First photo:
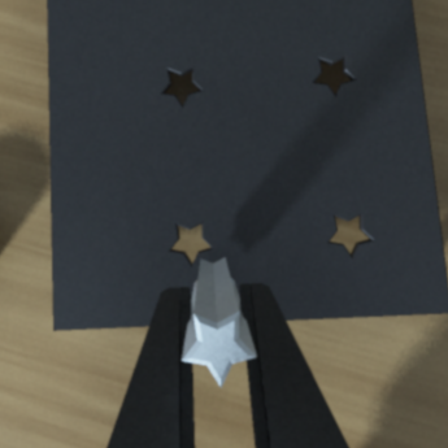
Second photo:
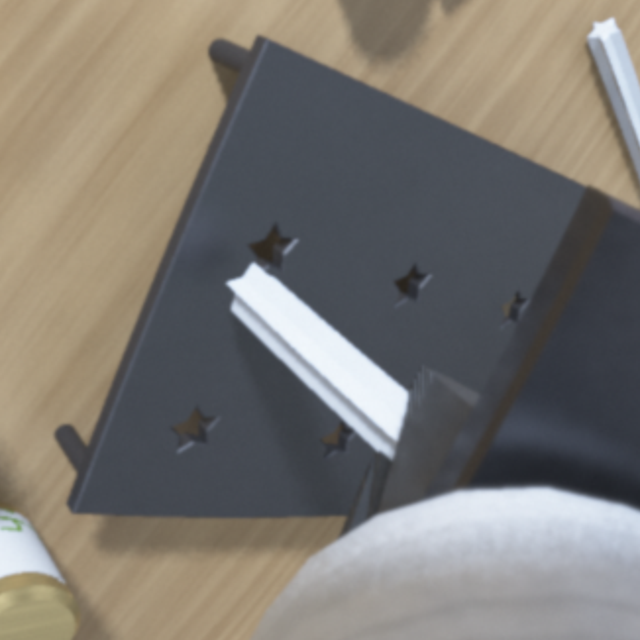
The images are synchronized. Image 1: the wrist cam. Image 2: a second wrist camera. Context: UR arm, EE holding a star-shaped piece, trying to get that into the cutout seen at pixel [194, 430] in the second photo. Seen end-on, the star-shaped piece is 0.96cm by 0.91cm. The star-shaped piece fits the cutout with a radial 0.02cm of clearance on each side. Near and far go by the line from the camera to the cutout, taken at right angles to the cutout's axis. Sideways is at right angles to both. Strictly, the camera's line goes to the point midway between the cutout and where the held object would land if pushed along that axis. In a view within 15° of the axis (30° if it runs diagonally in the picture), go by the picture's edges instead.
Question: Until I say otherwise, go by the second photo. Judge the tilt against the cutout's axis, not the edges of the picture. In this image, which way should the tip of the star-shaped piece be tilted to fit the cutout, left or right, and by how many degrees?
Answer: Left, 2 degrees
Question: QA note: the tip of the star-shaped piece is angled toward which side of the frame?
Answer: Right
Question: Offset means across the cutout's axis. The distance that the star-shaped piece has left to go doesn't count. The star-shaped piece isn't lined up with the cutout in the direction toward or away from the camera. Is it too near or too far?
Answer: Too near
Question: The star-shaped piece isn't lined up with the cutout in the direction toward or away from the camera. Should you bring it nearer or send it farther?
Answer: Farther
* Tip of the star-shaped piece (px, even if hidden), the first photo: (214, 275)
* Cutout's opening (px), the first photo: (350, 233)
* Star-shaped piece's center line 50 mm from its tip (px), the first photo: (216, 312)
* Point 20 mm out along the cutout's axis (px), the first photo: (365, 239)
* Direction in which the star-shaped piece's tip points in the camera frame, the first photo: [0.04, 0.18, 0.98]
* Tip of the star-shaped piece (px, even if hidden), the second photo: (247, 286)
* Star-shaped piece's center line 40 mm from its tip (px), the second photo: (383, 409)
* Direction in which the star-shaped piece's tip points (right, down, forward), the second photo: [-0.59, -0.33, 0.74]
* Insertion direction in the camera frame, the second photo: [-0.61, -0.28, 0.74]
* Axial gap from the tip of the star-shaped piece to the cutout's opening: 6.5 mm
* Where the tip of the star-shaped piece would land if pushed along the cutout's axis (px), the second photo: (229, 271)
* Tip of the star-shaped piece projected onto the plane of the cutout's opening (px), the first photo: (215, 271)
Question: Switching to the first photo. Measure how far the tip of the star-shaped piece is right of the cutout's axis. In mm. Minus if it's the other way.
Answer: -33.6
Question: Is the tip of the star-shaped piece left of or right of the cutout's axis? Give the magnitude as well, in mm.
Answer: Left, 33.6 mm
